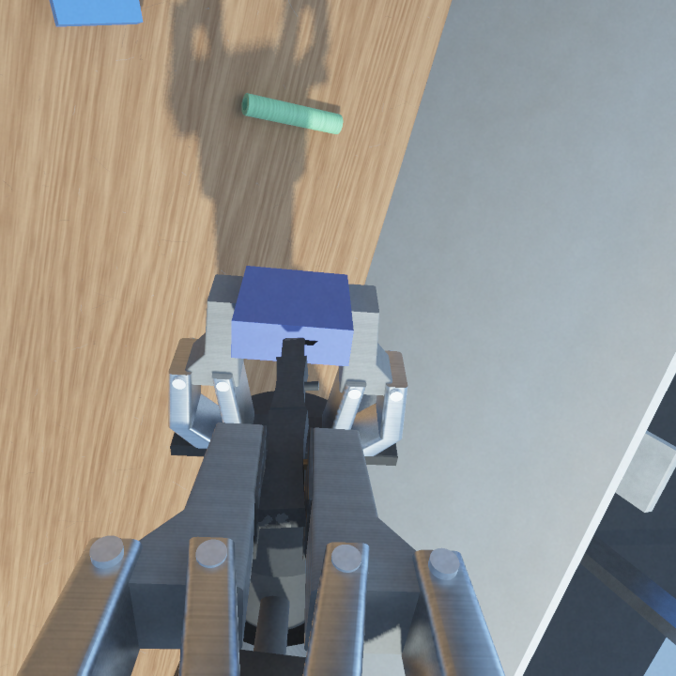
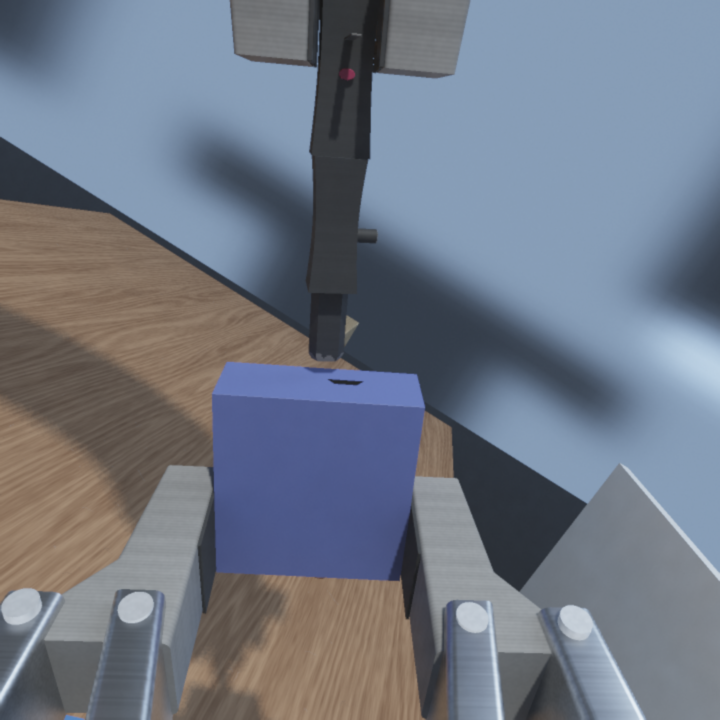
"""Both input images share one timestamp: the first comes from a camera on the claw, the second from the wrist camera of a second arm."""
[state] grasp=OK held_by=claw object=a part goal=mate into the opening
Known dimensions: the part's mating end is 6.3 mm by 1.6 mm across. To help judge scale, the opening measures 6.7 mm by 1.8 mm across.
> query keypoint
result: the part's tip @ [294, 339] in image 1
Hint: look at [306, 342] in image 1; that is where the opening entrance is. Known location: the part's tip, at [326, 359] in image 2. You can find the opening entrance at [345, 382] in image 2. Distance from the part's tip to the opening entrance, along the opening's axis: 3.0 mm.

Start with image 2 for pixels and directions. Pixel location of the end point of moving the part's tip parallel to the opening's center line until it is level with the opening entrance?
[325, 375]

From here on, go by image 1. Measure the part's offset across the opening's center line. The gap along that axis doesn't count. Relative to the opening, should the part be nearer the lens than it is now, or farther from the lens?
Farther

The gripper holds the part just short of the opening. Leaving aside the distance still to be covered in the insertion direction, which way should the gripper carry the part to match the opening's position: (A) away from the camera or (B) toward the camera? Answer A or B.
A

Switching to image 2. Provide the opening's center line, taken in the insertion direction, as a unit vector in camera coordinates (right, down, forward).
[-0.08, 0.91, 0.41]

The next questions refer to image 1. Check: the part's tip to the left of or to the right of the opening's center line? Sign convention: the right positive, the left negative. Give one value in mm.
-4

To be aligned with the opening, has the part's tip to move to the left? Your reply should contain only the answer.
no

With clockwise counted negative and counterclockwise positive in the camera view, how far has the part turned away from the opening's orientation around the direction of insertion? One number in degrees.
+8°

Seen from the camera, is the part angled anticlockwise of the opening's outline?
Yes

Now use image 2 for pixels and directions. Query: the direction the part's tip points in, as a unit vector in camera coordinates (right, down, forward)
[-0.08, 0.91, 0.41]

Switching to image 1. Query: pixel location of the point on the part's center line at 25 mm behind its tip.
[290, 393]

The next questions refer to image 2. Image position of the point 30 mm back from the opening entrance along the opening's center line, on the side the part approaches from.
[359, 208]

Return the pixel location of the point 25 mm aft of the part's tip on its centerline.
[335, 217]

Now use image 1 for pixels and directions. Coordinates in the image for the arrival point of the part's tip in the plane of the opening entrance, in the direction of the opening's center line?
[294, 334]

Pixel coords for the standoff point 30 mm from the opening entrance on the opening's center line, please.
[304, 407]

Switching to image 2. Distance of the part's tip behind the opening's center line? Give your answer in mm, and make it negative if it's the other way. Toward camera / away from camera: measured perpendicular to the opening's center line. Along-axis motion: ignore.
2

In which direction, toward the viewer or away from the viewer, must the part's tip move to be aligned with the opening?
toward
